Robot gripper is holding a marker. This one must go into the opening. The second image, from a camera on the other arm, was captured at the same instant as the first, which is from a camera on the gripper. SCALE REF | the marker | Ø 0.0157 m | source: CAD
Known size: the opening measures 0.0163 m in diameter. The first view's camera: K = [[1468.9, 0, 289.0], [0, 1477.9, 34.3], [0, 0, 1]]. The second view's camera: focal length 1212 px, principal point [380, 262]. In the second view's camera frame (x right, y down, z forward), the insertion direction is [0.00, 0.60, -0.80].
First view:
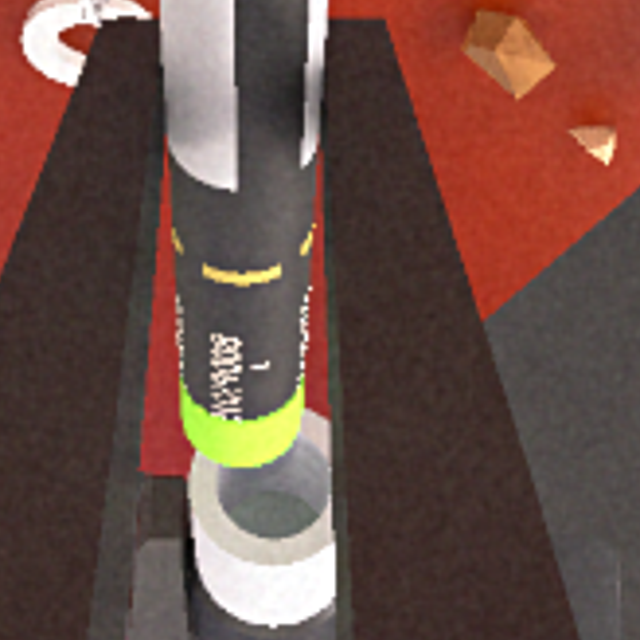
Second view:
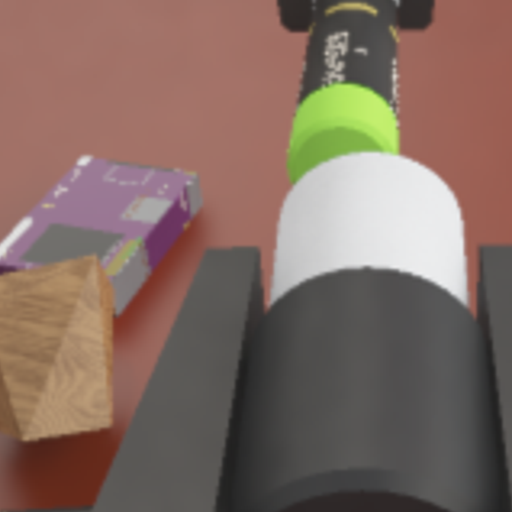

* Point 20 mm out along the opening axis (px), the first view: [274, 418]

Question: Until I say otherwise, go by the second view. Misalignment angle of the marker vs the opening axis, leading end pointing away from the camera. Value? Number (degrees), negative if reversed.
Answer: -4

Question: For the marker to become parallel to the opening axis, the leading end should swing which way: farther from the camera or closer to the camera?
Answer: Farther

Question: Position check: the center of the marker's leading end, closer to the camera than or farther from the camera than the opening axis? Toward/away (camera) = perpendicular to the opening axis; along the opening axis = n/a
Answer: Farther

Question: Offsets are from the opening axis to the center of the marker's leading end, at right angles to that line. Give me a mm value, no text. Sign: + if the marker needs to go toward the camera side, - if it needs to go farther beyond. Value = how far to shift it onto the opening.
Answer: 2
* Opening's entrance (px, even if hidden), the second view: [370, 231]
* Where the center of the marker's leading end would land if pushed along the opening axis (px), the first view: [243, 469]
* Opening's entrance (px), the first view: [273, 481]
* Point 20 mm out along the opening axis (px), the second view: [371, 149]
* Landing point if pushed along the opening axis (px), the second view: [337, 242]

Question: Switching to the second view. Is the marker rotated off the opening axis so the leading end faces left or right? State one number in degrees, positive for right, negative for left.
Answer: -1

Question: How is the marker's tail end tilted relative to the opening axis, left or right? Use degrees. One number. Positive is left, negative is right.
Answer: -1

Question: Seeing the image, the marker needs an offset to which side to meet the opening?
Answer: The right

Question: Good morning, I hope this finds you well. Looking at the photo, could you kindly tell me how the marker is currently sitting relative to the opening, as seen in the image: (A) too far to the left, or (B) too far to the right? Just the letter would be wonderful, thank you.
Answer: A
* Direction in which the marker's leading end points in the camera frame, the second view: [-0.02, 0.54, -0.84]
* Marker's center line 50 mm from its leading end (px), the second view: [353, 33]
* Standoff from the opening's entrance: 17 mm
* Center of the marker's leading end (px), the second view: [341, 170]
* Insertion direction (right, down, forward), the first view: [-0.01, 0.64, 0.77]
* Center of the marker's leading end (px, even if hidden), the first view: [241, 415]
